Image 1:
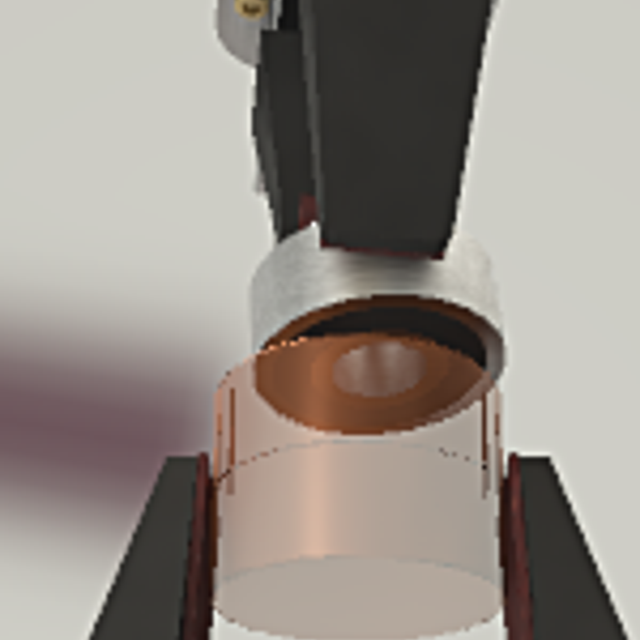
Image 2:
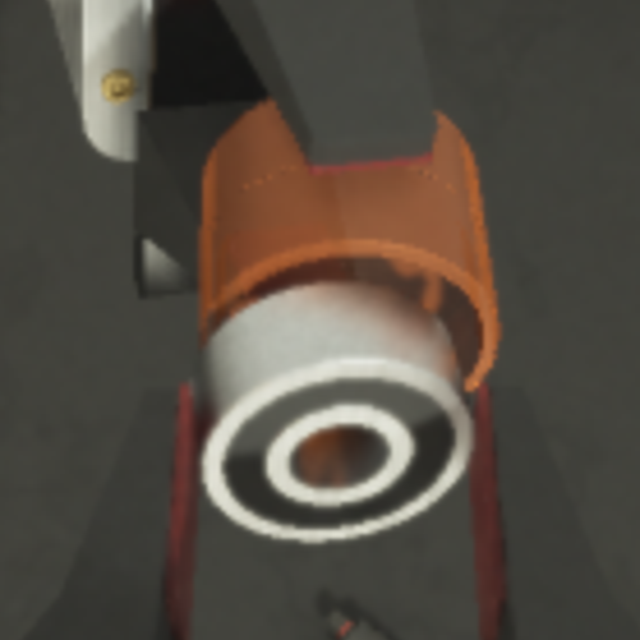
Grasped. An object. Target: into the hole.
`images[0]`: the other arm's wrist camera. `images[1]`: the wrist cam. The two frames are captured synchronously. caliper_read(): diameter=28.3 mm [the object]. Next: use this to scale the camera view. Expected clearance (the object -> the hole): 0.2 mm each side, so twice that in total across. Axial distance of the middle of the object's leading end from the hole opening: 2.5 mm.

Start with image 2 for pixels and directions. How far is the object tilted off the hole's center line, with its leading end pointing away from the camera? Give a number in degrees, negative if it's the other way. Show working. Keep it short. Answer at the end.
Leading end at x=323, y=380
10 mm back along its center line: x=338, y=452
If it were straight, that would be at x=327, y=456
The difference has a component of 3.3 px toward the camera
At about 5.75 px/mm, that's 3.3 / 5.75 = 0.6 mm
Its rear end leans asin(0.6 / 10) = 3° that way, so its leading end points away from the camera
Answer: 3
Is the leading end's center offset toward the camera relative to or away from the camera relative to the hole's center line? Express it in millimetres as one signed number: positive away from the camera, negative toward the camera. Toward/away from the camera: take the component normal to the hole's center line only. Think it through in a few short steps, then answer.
Image 2: leading end at x=323, y=380, hole at x=349, y=349
Image 1: leading end at x=379, y=370, hole at x=358, y=401
Let g be the gap along the axis, d the offset away from image 2's camera, and s the offset to the right in image 2
s ≈ -2.9 mm
In image 2 it looks 3.1 mm out along the axis: 0.76 g + 0.65 d + 0.01 s = 3.1
In image 1 it looks 2.4 mm across the axis (right is positive): 0.98 d - 0.18 s = 2.4
Solving: g = 2.5 mm, d = 1.9 mm
Answer: 1.9
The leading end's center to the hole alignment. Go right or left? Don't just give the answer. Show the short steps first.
Leading end at x=323, y=380, hole at x=349, y=349
Gap along the axis ≈ 2.5 mm
Pushed straight in, it lands at x=322, y=362
Its miss has a component of 27.4 px left
Scale that way ≈ 9.36 px/mm
Offset = 27.4 / 9.36 = 2.9 mm
Answer: right
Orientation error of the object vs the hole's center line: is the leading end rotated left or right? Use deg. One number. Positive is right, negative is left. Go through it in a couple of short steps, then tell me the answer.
Leading end at x=323, y=380
10 mm back along its center line: x=338, y=452
If it were straight, that would be at x=327, y=456
The difference has a component of 11.2 px right
At about 9.8 px/mm, that's 11.2 / 9.8 = 1.1 mm
Its rear end leans asin(1.1 / 10) = 6° that way, so its leading end points left
Answer: -6
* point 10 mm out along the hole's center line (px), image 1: x=358, y=322
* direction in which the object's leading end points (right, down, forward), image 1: [0.08, 0.91, -0.42]
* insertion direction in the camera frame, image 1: [0.00, 0.95, -0.32]
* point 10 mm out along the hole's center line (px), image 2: x=354, y=424
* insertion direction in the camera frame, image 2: [-0.04, -0.82, 0.58]
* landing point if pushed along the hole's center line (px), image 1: x=379, y=391
